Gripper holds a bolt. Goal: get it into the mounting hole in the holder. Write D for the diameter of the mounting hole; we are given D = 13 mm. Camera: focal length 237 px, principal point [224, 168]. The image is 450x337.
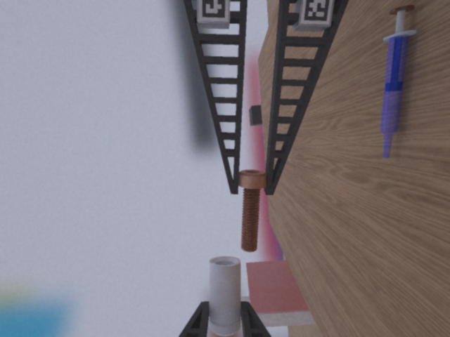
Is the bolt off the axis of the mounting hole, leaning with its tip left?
Yes
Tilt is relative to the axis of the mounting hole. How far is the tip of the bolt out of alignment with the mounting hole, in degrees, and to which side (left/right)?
2.3 degrees, left
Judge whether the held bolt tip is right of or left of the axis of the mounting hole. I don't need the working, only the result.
Right
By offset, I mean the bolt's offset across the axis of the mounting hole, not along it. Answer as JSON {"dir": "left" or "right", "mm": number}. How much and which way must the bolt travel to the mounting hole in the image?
{"dir": "left", "mm": 16.2}
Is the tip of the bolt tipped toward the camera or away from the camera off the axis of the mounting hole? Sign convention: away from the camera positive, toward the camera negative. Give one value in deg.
14.8
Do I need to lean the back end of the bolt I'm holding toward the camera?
No.
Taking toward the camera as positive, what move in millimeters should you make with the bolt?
15.9 mm
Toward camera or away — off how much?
15.9 mm away from the camera.
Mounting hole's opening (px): [225, 260]
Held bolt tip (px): [248, 248]
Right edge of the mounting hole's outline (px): [235, 260]
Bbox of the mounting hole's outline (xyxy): [214, 257, 235, 264]
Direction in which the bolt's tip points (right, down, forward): [-0.03, 0.98, 0.19]
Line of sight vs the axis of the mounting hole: 72.7°
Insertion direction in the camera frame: [0.00, 1.00, -0.07]
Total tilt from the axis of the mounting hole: 15.0°
